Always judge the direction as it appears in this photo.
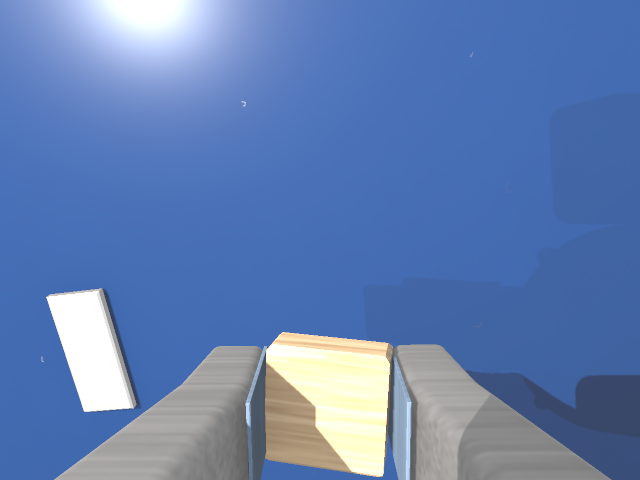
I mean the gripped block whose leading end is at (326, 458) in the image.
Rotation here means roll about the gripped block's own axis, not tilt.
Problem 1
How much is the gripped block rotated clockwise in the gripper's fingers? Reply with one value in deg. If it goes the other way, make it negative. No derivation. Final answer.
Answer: 11
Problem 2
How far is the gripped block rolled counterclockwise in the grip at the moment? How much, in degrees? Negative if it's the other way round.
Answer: -11
